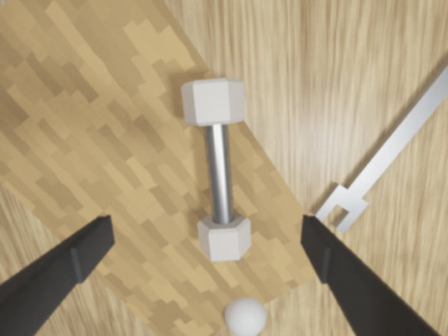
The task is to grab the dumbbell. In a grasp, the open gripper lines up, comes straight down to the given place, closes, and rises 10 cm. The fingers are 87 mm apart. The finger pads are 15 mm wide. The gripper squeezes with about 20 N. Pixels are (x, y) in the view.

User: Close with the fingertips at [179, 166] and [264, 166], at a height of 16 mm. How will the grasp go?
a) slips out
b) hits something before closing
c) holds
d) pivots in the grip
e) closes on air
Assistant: c
